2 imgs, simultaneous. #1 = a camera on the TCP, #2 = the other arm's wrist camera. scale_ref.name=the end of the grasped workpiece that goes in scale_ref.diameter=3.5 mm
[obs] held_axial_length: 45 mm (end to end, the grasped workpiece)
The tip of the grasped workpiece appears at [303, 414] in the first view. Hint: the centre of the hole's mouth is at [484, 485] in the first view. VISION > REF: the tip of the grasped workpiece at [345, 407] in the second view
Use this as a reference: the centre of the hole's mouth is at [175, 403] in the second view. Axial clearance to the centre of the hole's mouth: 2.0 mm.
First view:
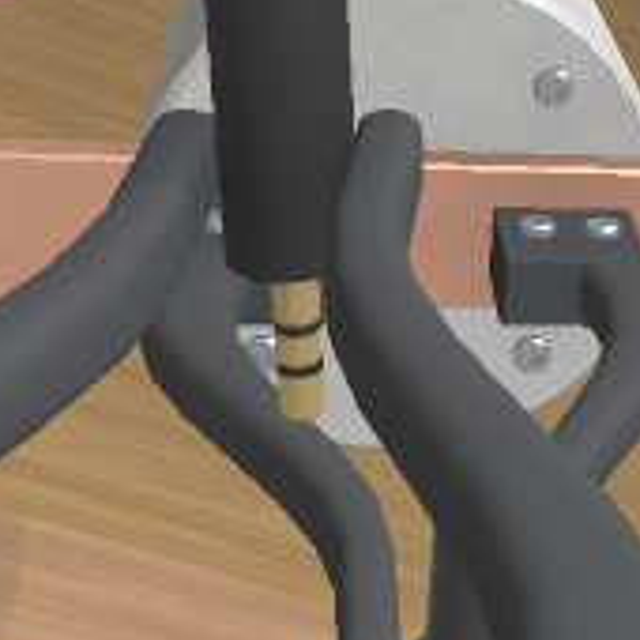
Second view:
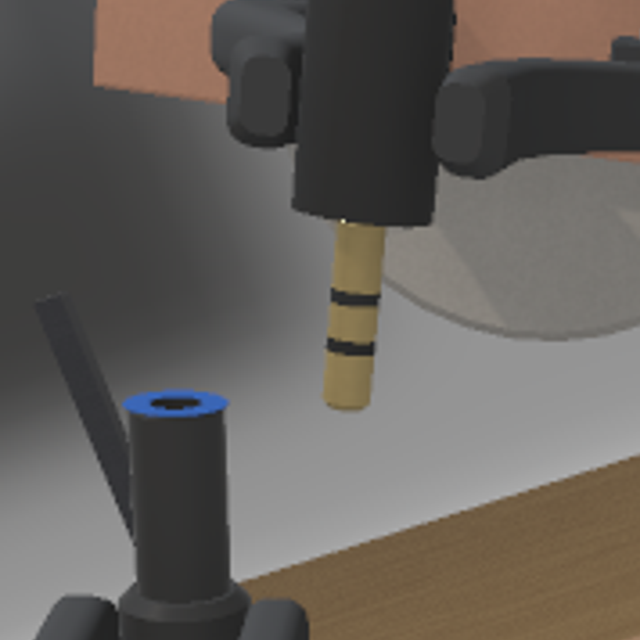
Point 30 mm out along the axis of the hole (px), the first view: [514, 119]
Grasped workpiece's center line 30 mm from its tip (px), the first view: [280, 54]
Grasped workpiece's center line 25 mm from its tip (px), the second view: [376, 53]
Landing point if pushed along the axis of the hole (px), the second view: [345, 433]
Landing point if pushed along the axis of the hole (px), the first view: [302, 436]
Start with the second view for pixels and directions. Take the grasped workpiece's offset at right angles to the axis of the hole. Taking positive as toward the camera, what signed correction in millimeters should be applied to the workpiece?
-9 mm
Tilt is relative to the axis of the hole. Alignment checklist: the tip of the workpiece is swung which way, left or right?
left
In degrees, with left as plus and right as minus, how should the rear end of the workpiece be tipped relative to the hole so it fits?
+6°
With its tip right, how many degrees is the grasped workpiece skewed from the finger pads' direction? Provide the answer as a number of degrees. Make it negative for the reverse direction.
0
